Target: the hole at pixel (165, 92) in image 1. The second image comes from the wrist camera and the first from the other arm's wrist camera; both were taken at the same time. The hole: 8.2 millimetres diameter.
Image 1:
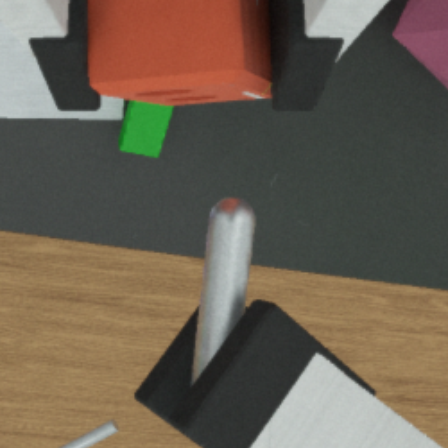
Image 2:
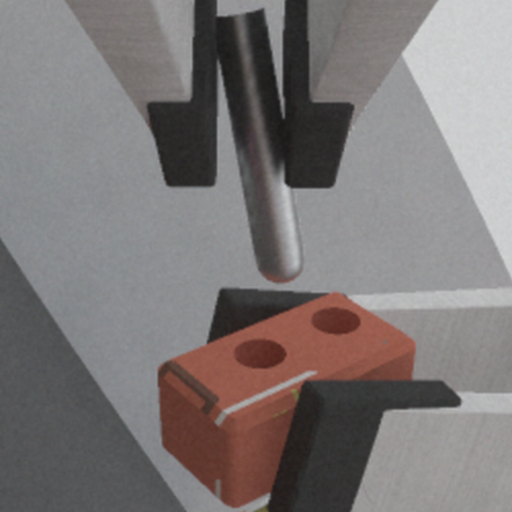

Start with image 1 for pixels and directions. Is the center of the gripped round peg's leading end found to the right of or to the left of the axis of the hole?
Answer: Right
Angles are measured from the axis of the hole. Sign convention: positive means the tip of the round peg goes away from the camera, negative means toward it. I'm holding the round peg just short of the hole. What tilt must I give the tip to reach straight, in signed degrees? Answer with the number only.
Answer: 6
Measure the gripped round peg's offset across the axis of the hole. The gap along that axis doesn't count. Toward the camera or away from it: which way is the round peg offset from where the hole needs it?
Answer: Away
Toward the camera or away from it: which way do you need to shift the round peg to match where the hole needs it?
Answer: Toward
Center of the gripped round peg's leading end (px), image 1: (234, 198)
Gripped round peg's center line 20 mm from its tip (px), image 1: (220, 323)
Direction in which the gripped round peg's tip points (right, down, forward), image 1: [0.10, -0.98, -0.18]
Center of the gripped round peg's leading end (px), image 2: (284, 280)
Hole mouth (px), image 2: (335, 320)
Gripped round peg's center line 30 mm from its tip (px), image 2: (248, 75)
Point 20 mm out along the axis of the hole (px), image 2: (342, 210)
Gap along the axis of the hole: 16 mm
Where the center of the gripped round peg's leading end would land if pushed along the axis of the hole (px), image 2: (281, 370)
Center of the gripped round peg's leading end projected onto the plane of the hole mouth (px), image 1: (227, 95)
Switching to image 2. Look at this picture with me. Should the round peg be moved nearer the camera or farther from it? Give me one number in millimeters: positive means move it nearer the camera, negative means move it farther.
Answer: -15 mm
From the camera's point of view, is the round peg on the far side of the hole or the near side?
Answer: The near side
